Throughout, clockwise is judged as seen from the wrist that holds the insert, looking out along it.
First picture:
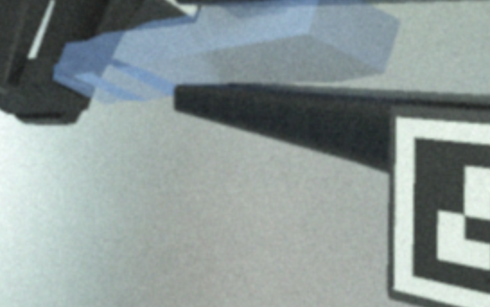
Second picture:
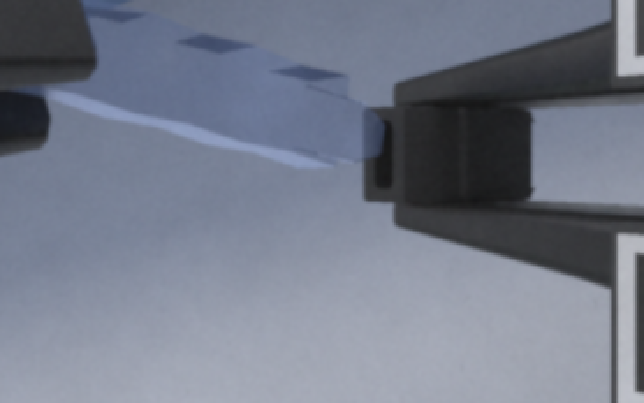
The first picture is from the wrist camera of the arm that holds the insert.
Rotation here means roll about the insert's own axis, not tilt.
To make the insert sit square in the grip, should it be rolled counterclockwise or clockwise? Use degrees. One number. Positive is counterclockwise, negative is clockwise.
25
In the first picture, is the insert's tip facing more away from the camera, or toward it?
Away
